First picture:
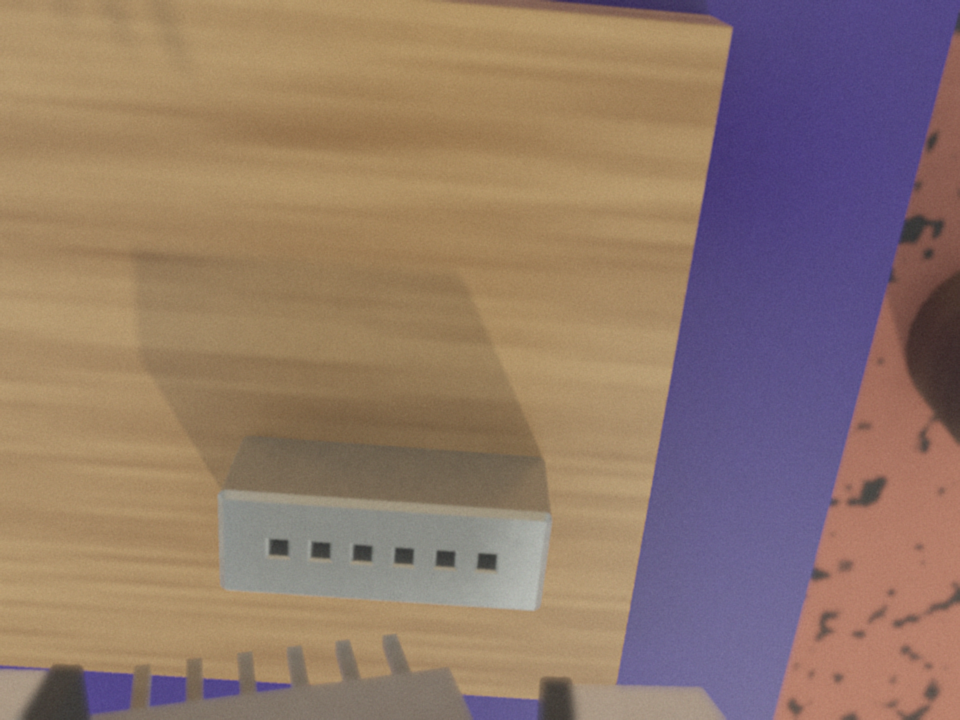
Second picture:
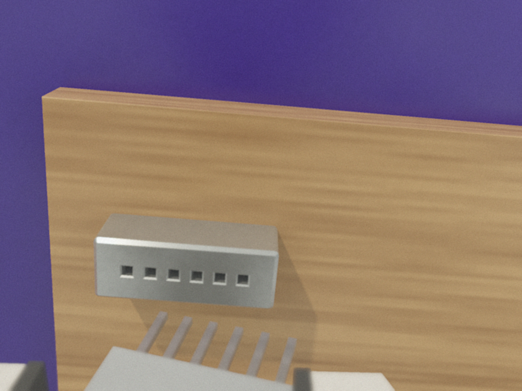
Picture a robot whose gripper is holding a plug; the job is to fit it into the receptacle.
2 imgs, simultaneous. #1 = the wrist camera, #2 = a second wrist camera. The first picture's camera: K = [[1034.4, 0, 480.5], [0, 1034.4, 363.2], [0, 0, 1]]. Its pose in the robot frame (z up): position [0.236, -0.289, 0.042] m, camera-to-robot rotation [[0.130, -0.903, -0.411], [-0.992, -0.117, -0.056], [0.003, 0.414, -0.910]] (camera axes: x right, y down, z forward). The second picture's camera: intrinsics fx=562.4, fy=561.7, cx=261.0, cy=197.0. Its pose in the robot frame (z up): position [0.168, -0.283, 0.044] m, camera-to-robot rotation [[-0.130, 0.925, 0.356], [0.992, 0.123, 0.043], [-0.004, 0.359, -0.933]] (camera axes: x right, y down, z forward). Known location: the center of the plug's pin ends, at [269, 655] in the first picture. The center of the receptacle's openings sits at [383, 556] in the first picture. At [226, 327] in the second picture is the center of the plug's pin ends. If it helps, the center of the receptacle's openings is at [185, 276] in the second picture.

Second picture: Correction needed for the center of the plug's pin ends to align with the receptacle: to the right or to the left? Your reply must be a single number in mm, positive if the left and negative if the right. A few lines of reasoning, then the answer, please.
Tip at [226, 327], receptacle at [185, 276]
Gap along the axis ≈ 9.4 mm
Pushed straight in, it lands at [231, 278]
Its miss has a component of 46.6 px to the right
Scale that way ≈ 9.14 px/mm
Offset = 46.6 / 9.14 = 5.1 mm
So: 5.1
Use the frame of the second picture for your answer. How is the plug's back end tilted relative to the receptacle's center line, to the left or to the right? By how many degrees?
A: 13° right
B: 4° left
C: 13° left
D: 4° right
C
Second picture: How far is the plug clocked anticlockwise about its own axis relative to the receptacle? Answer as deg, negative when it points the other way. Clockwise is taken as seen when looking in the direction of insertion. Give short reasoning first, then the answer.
Across its tip, its midline runs from [160, 314] to [296, 341]
Matched to the receptacle, that would run from [160, 311] to [296, 344]
So it's rolled about 3° anticlockwise
So: 3
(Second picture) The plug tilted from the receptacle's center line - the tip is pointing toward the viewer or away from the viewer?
toward
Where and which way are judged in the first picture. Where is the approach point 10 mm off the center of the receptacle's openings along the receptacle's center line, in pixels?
[367, 668]
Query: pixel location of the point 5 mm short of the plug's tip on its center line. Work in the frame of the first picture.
[277, 707]
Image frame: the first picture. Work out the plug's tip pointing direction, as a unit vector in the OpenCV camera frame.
[-0.26, -0.23, 0.94]
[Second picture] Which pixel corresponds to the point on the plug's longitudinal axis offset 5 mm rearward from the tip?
[208, 367]
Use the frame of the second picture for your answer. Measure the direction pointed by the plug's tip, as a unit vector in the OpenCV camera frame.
[0.26, -0.51, 0.82]
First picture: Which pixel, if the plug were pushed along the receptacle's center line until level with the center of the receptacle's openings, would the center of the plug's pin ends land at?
[298, 552]
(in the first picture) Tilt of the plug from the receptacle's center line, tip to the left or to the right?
left
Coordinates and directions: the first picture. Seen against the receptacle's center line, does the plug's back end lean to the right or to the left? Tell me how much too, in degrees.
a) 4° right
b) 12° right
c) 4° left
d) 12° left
b
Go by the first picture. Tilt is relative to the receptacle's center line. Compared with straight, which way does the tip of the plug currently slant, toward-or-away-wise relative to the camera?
Away from the camera
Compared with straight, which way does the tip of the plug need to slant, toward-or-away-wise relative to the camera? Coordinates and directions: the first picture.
Toward the camera
